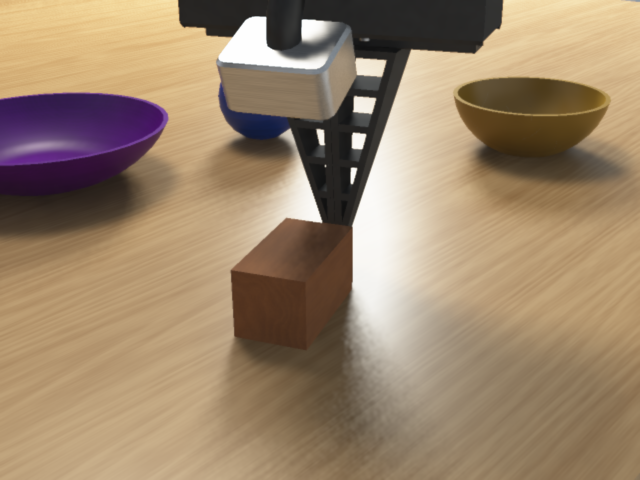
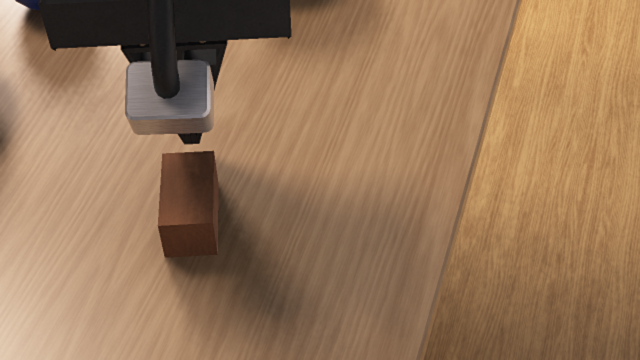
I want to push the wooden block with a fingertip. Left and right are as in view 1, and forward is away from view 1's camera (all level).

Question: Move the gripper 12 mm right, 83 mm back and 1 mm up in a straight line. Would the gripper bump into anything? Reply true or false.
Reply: true
